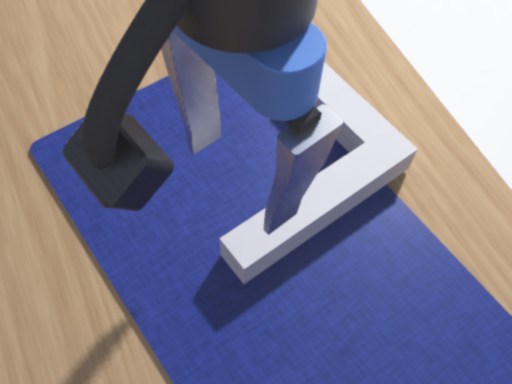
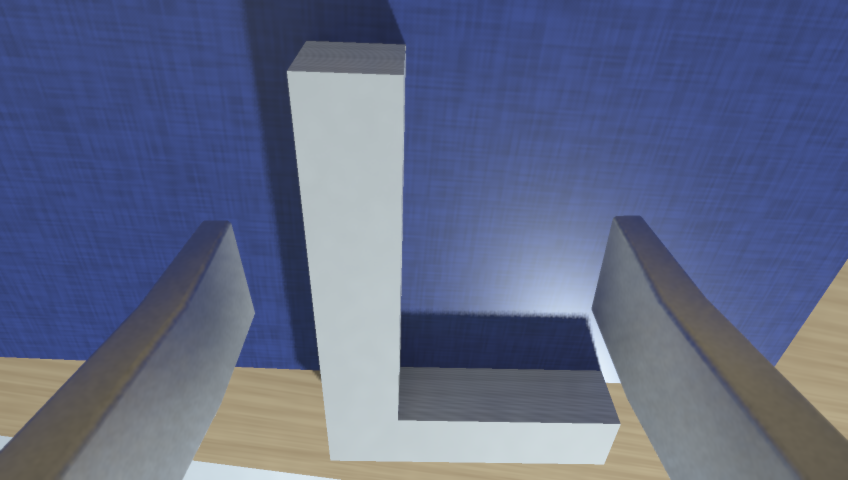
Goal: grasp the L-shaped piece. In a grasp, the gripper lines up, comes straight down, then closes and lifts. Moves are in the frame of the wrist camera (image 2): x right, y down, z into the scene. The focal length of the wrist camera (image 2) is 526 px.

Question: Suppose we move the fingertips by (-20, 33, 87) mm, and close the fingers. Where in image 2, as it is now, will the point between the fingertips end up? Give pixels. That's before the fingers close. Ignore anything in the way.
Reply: (365, 348)

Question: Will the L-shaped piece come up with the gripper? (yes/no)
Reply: yes
